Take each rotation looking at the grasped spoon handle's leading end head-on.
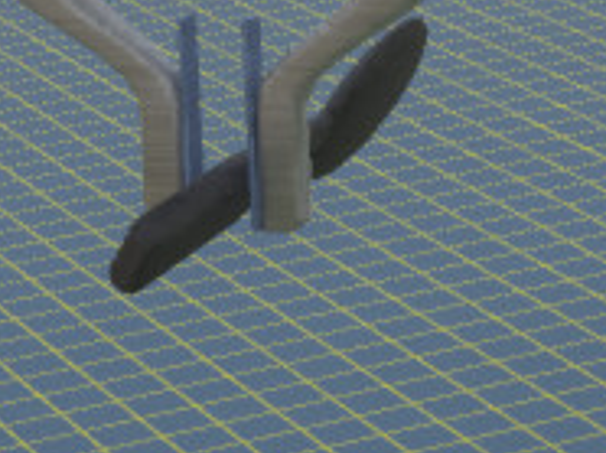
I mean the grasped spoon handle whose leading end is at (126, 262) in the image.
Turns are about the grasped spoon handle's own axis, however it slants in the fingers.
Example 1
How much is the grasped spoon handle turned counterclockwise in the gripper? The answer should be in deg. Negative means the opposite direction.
-31
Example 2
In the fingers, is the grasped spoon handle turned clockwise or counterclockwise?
clockwise
